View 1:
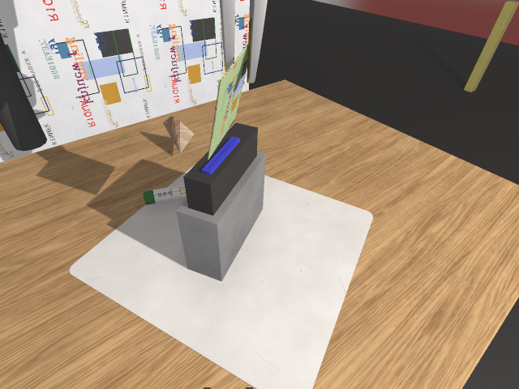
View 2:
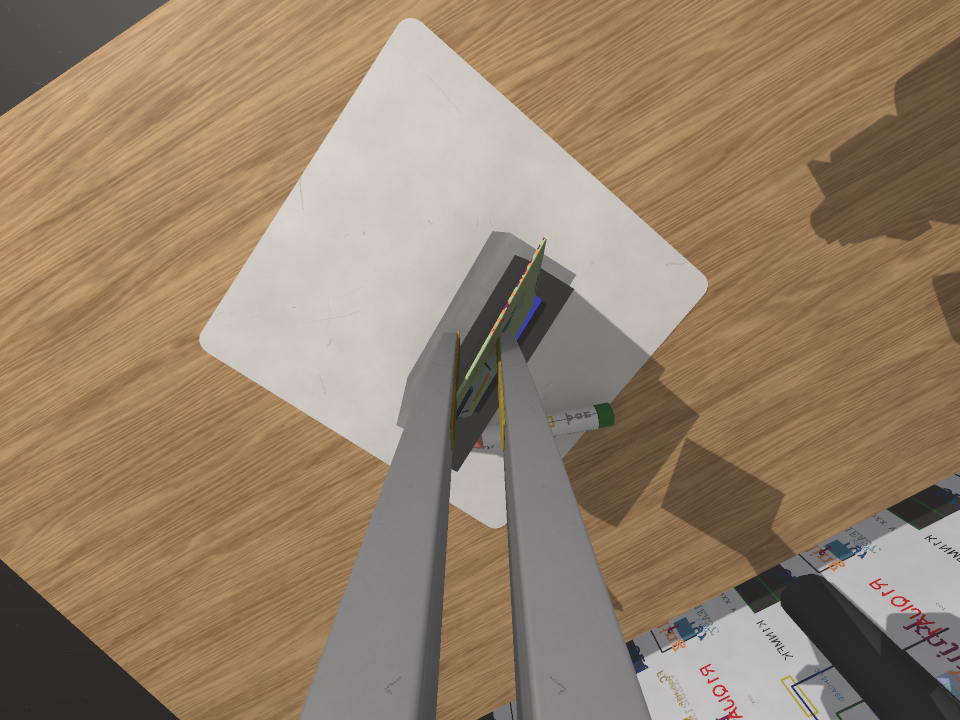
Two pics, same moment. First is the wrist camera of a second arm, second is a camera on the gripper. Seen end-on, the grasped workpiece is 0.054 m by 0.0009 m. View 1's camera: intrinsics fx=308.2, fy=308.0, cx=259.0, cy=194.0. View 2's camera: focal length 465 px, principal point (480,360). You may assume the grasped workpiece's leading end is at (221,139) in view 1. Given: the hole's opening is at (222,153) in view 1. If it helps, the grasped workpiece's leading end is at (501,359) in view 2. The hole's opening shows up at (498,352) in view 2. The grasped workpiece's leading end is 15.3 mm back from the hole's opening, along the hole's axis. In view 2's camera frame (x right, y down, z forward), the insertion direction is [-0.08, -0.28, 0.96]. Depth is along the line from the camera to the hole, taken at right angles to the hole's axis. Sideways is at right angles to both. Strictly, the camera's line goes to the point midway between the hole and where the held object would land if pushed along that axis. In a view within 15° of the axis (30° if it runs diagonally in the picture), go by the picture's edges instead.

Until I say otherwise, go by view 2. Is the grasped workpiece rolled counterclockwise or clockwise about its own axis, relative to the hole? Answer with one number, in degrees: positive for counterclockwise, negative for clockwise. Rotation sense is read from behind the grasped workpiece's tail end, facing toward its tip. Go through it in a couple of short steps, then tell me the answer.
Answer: Across its tip, its midline runs from (472,411) to (530,308)
Matched to the hole, that would run from (471,410) to (531,309)
So it's rolled about 2° counterclockwise
Final answer: 2

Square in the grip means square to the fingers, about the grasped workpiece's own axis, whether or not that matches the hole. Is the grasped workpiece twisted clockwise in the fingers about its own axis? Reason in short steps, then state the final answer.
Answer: Across its tip, its midline runs from (472,411) to (530,308)
Square in the fingers, that would run from (502,419) to (501,301)
So it's rolled about 29° clockwise
Final answer: Yes

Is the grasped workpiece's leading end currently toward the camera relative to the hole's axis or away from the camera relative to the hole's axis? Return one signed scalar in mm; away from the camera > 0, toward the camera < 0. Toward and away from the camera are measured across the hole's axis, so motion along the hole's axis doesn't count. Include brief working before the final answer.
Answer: View 2: tip at (501,359), hole at (498,352)
View 1: tip at (221,139), hole at (222,153)
Let g be the gap along the axis, d the offset away from view 2's camera, and s the offset to the right in view 2
s ≈ 0.1 mm
In view 2 it looks 3.5 mm out along the axis: 0.28 g + 0.96 d = 3.5
In view 1 it looks 12.4 mm out along the axis: 0.84 g + 0.49 d - 0.24 s = 12.4
Solving: g = 15.3 mm, d = -0.8 mm
Final answer: -0.8

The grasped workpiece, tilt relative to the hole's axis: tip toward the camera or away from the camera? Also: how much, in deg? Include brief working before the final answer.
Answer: Tip at (501,359)
50 mm back along its center line: (497,347)
If it were straight, that would be at (520,401)
The difference has a component of 54.9 px toward the camera
At about 2.88 px/mm, that's 54.9 / 2.88 = 19.1 mm
Its tail end leans asin(19.1 / 50) = 22° that way, so its tip points away from the camera
Final answer: 22° away
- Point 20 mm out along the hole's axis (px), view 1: (221,134)
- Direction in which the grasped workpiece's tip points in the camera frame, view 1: [-0.23, 0.48, 0.85]
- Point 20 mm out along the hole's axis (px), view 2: (503,364)
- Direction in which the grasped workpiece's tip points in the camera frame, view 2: [0.07, 0.08, 0.99]
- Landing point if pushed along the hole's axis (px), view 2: (497,350)
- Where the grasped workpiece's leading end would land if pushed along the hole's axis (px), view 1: (222,153)

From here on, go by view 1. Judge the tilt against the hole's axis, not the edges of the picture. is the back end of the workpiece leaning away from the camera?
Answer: no

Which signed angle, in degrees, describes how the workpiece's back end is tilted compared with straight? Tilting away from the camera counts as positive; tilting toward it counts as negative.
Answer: -21°
